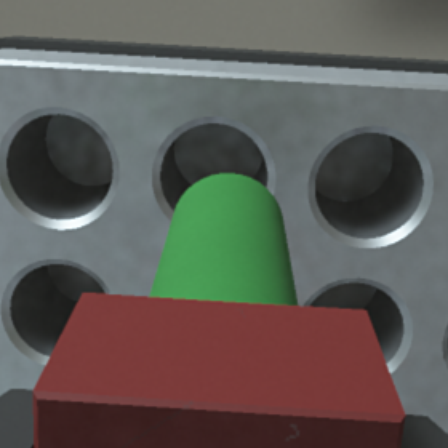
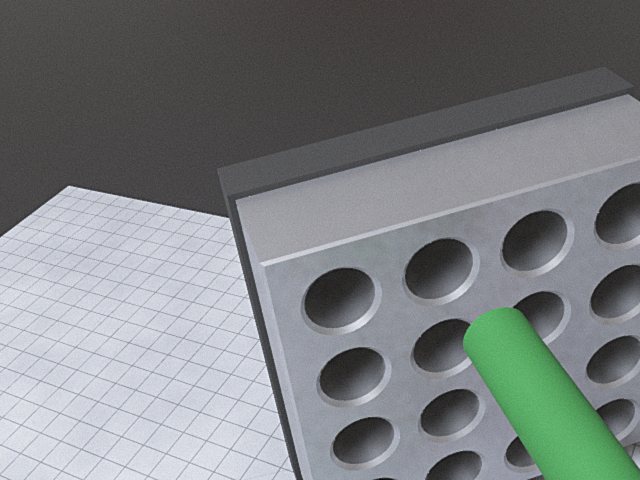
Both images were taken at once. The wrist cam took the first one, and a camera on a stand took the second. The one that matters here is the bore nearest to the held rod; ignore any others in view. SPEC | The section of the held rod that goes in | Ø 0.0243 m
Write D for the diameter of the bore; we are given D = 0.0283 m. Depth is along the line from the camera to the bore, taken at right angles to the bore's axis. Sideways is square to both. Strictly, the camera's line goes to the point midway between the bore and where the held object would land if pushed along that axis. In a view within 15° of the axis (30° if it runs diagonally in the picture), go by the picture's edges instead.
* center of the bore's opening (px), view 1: (213, 179)
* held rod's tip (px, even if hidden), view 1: (228, 225)
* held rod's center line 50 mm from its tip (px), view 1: (222, 316)
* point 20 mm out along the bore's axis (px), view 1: (210, 196)
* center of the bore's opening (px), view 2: (441, 272)
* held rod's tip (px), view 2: (492, 330)
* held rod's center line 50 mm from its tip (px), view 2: (564, 434)
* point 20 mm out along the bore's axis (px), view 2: (462, 302)
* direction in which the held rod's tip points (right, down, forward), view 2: [-0.28, -0.55, 0.79]
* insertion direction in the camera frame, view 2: [-0.27, -0.52, 0.81]
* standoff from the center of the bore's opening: 0.035 m
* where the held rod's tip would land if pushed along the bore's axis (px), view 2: (452, 274)
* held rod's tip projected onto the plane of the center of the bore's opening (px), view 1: (230, 190)
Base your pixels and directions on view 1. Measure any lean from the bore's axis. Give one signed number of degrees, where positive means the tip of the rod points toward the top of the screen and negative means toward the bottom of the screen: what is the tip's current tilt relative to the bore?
2
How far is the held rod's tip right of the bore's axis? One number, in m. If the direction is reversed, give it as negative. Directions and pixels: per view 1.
+0.004
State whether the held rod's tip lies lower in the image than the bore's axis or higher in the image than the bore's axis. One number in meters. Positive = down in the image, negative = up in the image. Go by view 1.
+0.003
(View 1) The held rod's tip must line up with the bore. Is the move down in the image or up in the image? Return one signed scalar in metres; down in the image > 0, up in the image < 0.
-0.003
